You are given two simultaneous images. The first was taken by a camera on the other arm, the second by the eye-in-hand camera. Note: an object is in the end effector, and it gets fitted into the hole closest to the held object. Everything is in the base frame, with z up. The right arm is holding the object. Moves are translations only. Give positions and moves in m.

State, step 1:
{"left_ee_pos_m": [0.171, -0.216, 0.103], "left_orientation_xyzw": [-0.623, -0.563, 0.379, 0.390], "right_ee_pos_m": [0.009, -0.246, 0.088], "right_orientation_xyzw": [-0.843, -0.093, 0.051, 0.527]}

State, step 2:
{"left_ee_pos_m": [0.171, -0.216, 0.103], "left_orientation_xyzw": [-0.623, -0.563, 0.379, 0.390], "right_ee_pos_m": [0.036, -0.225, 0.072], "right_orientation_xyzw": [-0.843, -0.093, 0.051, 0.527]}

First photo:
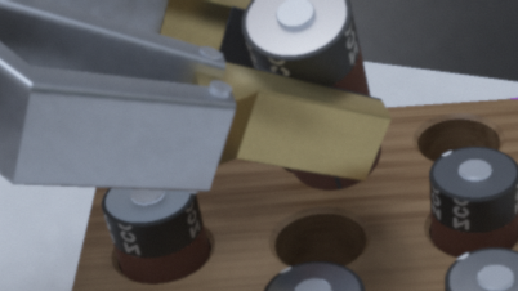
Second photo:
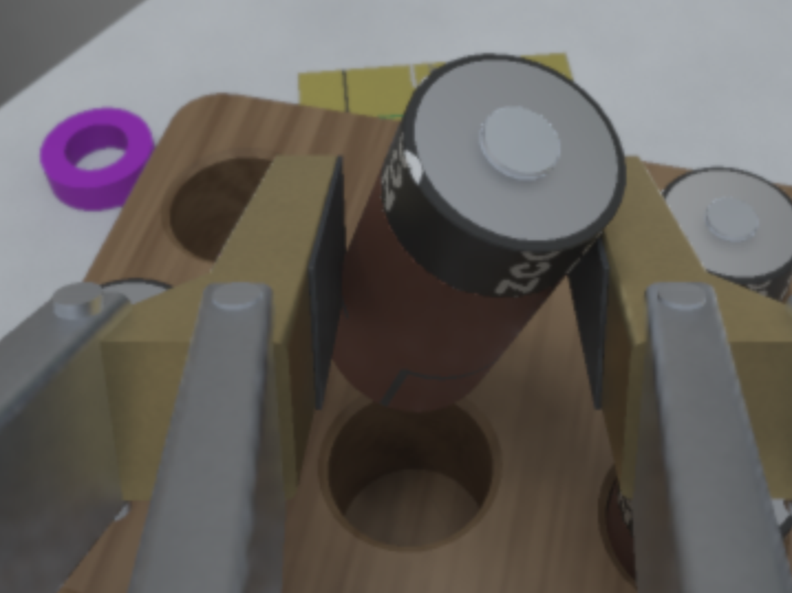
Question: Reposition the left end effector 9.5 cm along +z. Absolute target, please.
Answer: [0.171, -0.216, 0.198]
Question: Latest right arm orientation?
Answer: [-0.843, -0.093, 0.051, 0.527]
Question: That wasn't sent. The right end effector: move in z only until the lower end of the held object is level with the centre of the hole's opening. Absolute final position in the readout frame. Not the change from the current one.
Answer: [0.036, -0.225, 0.044]
